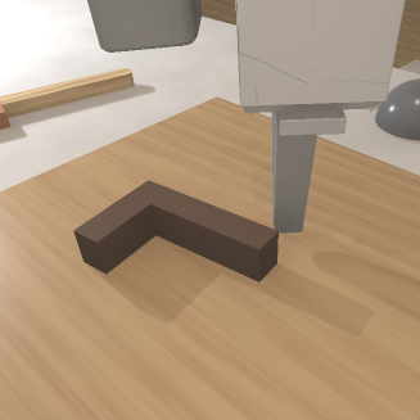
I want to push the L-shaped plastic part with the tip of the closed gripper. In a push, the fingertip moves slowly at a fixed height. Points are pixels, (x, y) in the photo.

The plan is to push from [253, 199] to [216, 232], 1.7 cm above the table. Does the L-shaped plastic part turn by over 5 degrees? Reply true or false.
true
